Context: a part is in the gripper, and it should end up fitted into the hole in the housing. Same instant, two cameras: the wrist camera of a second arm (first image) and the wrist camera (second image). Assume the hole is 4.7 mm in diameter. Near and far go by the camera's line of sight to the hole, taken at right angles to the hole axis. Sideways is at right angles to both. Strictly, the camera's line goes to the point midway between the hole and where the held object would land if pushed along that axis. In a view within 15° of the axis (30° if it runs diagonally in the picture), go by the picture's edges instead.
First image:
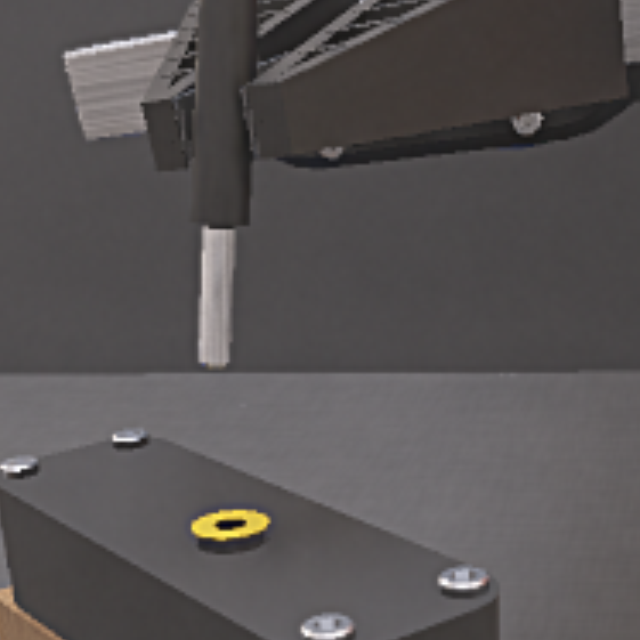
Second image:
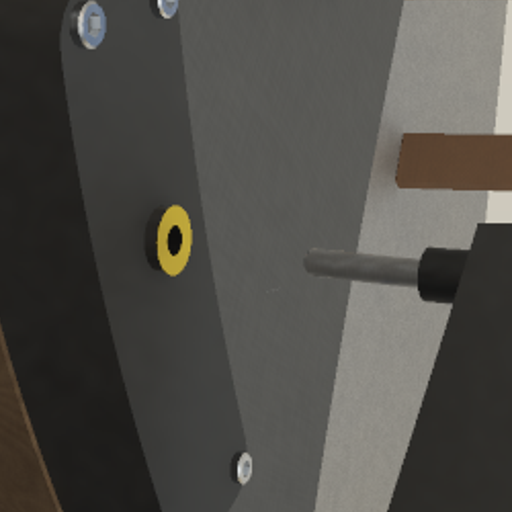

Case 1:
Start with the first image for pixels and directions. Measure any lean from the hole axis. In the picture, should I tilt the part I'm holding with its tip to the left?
No
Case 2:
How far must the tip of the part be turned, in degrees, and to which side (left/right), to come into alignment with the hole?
8 degrees, right
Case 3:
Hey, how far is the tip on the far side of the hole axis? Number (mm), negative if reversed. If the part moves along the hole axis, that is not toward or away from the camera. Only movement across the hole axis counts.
1.1
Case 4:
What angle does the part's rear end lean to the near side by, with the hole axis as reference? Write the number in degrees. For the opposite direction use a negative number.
-2
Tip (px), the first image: (213, 365)
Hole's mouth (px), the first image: (230, 524)
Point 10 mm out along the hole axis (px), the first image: (222, 454)
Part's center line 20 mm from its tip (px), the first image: (220, 206)
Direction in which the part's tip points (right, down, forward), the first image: [-0.07, 0.92, 0.38]
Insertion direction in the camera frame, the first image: [0.07, 0.90, 0.43]
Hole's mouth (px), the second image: (174, 240)
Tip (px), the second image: (308, 261)
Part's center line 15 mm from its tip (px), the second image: (406, 272)
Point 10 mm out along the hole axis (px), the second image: (234, 247)
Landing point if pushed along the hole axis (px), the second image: (173, 247)
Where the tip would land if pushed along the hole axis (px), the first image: (230, 521)
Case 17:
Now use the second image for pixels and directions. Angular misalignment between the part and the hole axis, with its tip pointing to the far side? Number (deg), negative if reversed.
8
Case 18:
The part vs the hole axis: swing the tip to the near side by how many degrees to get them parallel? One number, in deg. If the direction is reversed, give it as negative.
8
